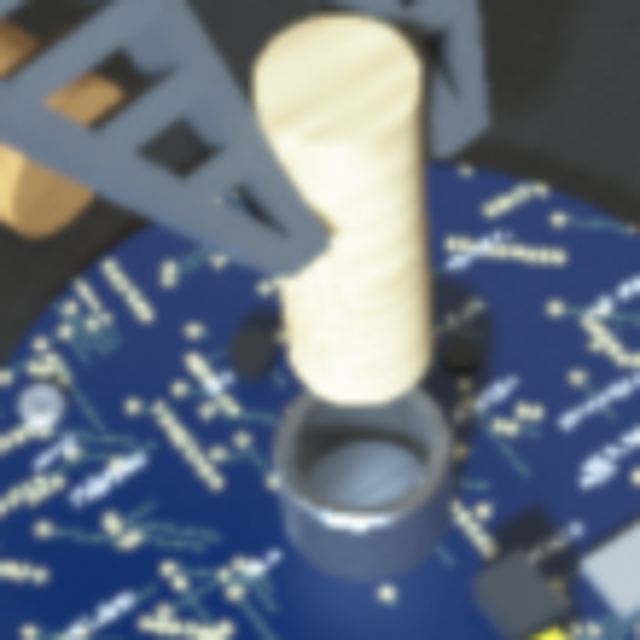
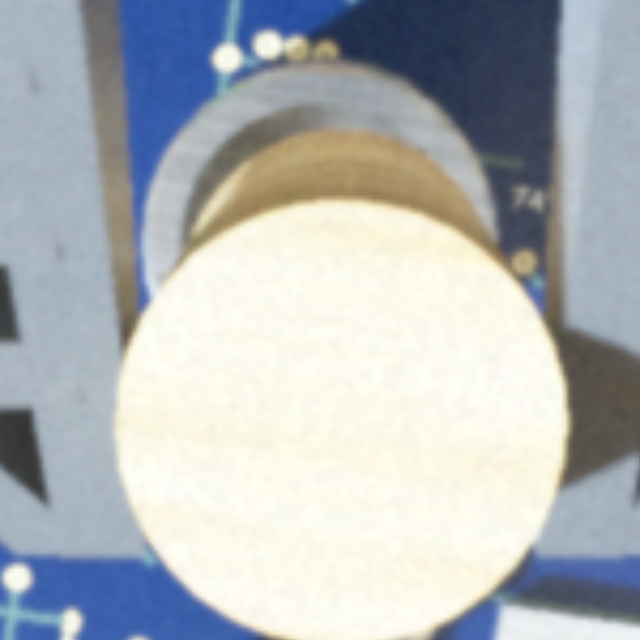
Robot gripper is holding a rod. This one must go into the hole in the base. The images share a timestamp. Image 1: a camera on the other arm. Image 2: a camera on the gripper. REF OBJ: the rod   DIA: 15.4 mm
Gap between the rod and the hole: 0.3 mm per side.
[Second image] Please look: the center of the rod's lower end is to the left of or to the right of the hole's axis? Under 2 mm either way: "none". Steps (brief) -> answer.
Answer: Leading end at (341, 283), hole at (319, 244)
Gap along the axis ≈ 21.0 mm
Pushed straight in, it lands at (341, 244)
Its miss has a component of 21.4 px to the right
Scale that way ≈ 17.37 px/mm
Offset = 21.4 / 17.37 = 1.2 mm
Answer: none

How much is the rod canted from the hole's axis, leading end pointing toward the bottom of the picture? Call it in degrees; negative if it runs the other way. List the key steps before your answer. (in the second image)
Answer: Leading end at (341, 283)
30 mm back along its center line: (341, 364)
If it were straight, that would be at (341, 364)
The difference has a component of 0.0 px toward the top of the picture
At about 24.92 px/mm, that's 0.0 / 24.92 = 0.0 mm
Its rear end leans asin(0.0 / 30) = 0° that way
Answer: 0
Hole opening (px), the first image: (362, 444)
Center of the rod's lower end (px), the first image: (361, 341)
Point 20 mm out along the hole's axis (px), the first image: (353, 352)
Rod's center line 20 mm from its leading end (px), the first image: (351, 236)
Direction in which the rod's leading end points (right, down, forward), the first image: [0.03, 0.49, 0.87]
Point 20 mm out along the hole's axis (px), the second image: (316, 281)
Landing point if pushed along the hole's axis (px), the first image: (370, 438)
